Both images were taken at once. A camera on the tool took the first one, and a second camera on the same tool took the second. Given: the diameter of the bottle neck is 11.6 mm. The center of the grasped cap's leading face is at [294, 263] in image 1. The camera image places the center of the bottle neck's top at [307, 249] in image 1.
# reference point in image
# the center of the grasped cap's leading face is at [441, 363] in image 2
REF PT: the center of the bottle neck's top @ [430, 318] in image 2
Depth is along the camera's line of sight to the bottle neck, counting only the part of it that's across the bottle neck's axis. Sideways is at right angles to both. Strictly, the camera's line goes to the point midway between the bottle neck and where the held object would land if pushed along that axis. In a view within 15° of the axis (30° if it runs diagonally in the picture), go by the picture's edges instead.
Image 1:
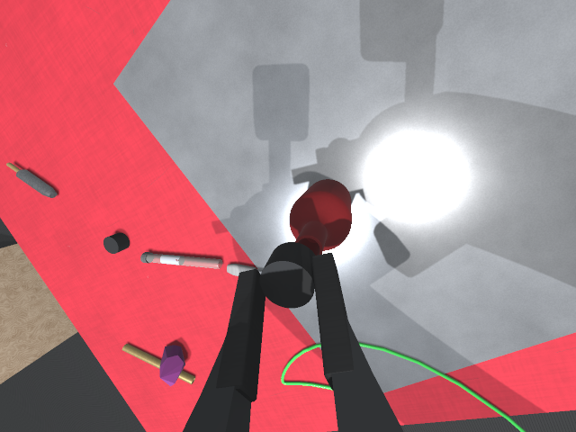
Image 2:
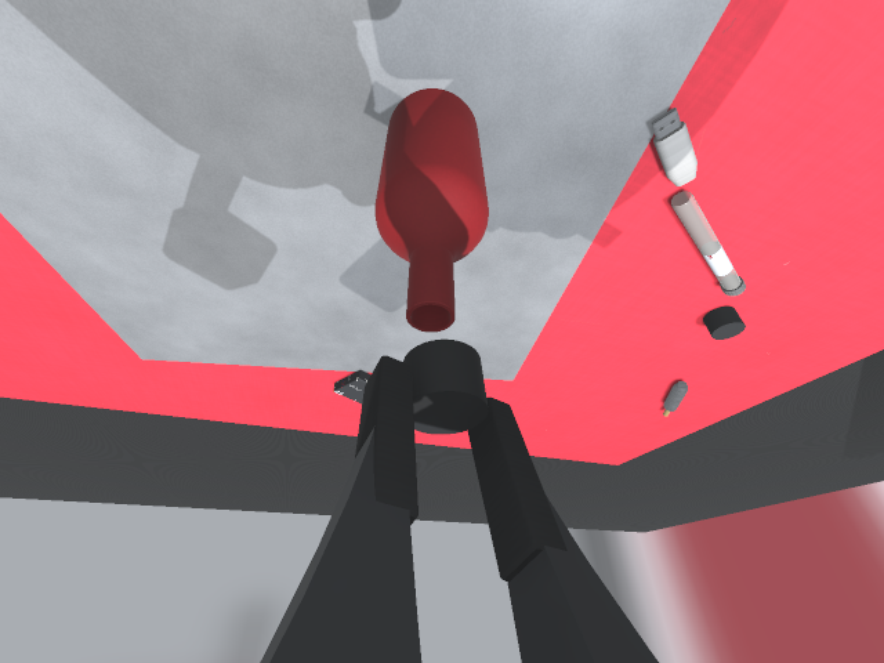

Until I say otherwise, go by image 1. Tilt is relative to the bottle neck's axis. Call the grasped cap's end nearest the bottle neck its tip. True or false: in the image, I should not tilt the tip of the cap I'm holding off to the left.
True
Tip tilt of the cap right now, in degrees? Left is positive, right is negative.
+3°
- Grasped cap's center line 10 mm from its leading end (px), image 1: [288, 280]
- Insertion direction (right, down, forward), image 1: [0.24, -0.26, 0.93]
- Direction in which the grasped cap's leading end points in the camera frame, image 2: [-0.05, -0.74, 0.67]
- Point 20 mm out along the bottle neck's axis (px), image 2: [429, 395]
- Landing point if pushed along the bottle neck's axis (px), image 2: [441, 322]
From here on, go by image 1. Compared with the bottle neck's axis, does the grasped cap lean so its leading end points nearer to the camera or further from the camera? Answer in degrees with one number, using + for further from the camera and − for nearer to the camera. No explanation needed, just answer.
-4
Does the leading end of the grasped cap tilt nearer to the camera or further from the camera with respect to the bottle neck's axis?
Nearer
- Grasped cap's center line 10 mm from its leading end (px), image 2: [444, 403]
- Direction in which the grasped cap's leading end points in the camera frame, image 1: [0.21, -0.35, 0.91]
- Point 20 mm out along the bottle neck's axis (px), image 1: [297, 274]
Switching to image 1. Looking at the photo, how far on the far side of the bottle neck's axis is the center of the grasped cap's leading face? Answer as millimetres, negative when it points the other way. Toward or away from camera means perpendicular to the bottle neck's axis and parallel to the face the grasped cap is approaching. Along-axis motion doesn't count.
1.7
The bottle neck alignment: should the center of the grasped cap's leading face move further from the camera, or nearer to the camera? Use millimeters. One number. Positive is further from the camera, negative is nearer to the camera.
-1.7
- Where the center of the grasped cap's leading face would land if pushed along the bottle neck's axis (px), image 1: [300, 250]
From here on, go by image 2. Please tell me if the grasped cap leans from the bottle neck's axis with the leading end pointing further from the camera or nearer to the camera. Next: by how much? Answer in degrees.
5 degrees further
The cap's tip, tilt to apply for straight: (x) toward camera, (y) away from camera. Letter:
x
